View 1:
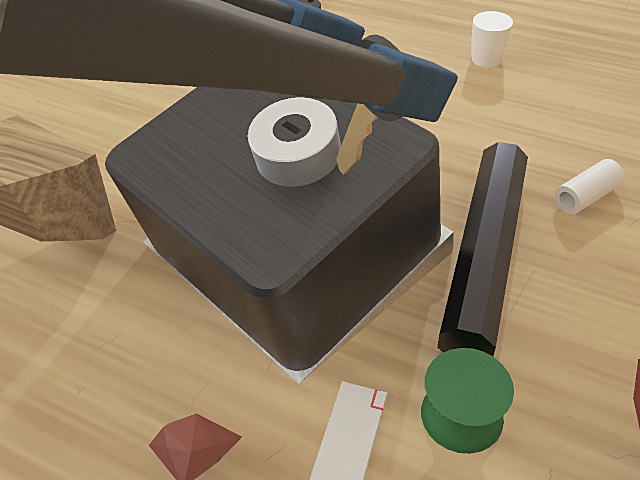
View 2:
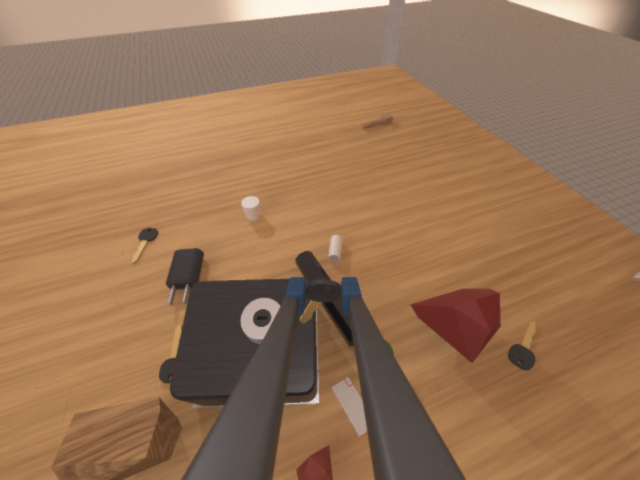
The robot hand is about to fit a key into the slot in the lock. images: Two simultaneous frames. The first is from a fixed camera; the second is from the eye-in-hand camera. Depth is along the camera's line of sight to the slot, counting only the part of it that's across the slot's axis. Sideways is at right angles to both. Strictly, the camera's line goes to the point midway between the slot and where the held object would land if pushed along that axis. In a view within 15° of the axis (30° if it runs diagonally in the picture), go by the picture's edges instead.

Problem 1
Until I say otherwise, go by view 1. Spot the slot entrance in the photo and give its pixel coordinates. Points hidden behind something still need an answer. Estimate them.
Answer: [291, 127]
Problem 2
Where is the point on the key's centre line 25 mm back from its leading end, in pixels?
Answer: [366, 116]
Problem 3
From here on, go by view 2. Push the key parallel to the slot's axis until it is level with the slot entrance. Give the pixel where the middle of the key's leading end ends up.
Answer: [303, 322]
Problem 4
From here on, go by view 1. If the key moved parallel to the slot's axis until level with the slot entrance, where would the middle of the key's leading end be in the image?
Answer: [344, 175]
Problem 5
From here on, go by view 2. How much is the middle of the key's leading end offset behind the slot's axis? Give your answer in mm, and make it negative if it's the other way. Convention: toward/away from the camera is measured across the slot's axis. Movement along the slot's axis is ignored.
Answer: -14
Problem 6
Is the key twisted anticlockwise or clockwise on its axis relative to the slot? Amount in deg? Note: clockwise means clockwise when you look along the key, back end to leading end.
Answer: Clockwise, 2 degrees
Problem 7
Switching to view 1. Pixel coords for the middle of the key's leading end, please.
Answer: [343, 170]
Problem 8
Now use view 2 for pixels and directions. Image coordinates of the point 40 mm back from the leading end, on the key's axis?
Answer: [323, 290]
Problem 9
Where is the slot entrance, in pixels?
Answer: [262, 317]
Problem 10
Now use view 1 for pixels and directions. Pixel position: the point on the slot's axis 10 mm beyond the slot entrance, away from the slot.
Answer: [285, 103]
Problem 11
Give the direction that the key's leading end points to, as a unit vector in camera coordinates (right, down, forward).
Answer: [-0.20, 0.47, 0.86]
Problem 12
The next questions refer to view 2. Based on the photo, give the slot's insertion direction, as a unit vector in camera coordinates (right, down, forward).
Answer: [0.00, 0.54, 0.84]
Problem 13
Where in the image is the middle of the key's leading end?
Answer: [303, 321]
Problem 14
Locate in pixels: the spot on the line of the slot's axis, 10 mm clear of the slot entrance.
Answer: [259, 313]
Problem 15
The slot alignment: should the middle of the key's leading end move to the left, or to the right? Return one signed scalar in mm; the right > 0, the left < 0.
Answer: -24
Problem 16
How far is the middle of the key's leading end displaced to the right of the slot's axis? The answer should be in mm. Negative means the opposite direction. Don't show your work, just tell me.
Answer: 24
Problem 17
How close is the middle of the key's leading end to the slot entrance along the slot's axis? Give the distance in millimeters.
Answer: 2 mm
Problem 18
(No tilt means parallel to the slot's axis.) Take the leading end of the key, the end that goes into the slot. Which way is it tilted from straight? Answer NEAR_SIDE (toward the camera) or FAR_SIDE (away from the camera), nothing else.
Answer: NEAR_SIDE
